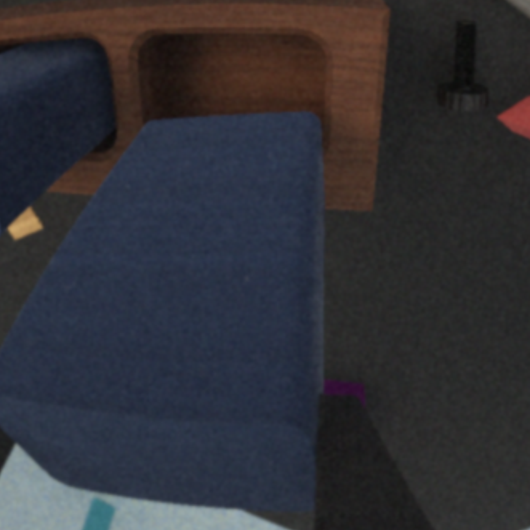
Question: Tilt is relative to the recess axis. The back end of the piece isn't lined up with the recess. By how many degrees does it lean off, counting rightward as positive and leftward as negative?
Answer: +2°
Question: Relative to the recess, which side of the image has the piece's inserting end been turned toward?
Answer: Left
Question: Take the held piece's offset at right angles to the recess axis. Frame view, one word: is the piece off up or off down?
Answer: down
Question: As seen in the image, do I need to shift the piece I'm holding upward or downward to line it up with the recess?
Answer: upward
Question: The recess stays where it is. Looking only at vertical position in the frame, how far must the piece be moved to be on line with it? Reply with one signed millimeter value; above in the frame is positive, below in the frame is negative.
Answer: +13.7 mm
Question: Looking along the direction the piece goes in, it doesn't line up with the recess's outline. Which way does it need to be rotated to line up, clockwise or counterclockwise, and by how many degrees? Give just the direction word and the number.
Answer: clockwise 4
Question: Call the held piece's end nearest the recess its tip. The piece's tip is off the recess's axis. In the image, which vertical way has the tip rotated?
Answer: Up
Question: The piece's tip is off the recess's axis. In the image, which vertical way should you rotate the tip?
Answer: Down
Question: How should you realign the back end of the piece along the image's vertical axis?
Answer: Tilt it up
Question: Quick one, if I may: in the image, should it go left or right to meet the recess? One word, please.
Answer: left
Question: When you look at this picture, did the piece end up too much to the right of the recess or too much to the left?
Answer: right
